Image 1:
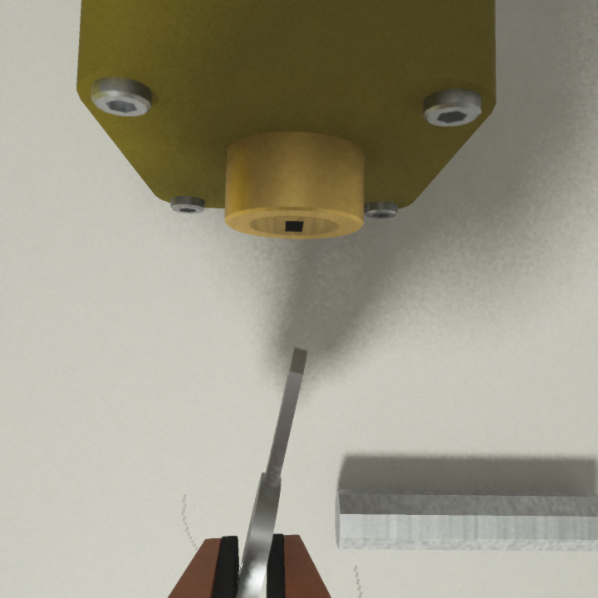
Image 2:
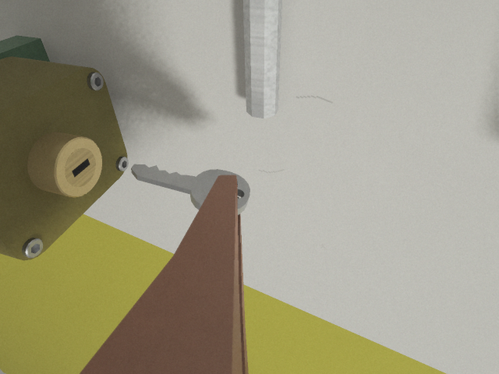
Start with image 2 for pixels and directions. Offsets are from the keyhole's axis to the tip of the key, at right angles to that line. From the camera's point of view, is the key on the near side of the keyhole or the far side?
The far side.
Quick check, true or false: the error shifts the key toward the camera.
False
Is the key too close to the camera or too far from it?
Too far
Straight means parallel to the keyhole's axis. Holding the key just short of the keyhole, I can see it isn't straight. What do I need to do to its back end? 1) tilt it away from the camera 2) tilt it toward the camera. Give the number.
2
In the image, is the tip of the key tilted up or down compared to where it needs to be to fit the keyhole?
up
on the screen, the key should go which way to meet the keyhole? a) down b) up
a
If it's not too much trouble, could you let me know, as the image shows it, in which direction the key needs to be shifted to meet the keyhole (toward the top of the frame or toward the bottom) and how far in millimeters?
Toward the bottom of the frame, 3.2 mm
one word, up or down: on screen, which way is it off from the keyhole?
up
